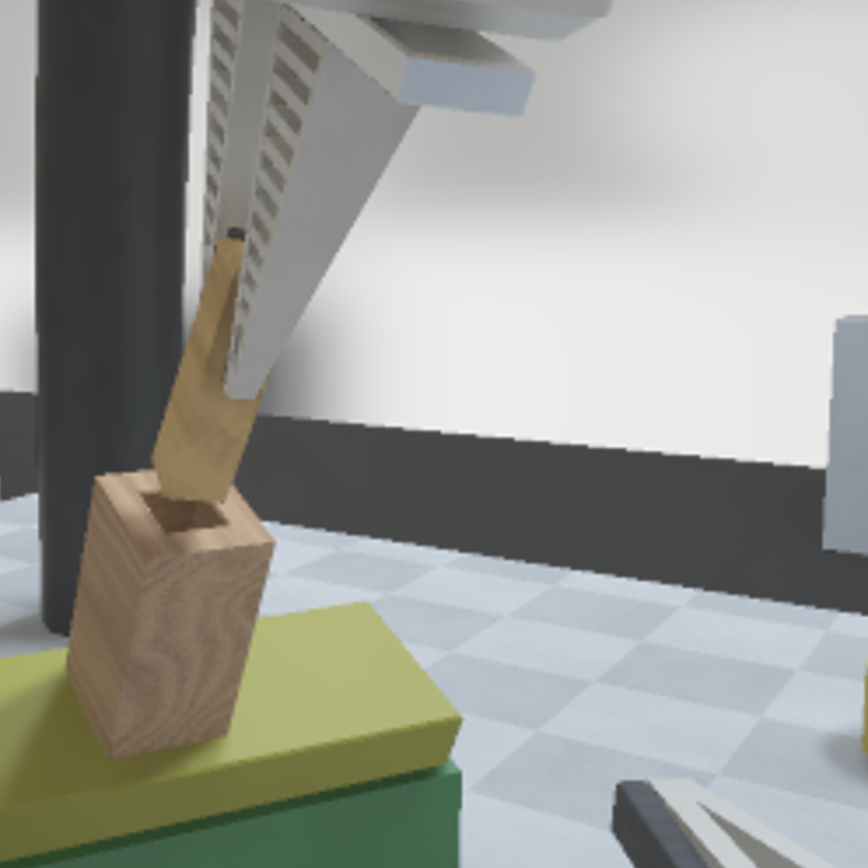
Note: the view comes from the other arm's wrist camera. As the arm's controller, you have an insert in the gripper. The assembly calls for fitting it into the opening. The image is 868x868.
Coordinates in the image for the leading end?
(187, 482)
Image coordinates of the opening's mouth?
(183, 508)
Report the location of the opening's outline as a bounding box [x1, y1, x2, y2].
[140, 485, 228, 531]
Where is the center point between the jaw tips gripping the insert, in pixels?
(225, 364)
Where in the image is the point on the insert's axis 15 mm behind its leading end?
(208, 418)
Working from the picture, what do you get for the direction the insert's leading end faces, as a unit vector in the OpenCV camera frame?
[-0.23, 0.84, 0.50]
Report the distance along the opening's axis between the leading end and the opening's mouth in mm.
8.9 mm
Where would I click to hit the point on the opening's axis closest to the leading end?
(191, 470)
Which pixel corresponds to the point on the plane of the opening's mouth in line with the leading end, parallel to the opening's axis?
(179, 519)
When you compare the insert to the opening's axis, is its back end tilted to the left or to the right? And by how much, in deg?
6° right
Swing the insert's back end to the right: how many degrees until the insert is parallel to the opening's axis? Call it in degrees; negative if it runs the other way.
-6
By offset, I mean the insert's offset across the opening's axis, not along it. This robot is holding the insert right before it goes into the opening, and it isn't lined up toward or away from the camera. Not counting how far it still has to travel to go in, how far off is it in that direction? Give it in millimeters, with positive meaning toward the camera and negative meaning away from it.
+4.3 mm
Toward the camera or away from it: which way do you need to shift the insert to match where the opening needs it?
Away
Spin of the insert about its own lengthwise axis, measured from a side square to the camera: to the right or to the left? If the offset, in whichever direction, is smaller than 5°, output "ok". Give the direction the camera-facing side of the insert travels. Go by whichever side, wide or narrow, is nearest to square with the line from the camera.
Right
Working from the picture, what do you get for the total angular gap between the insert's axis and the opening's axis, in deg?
6
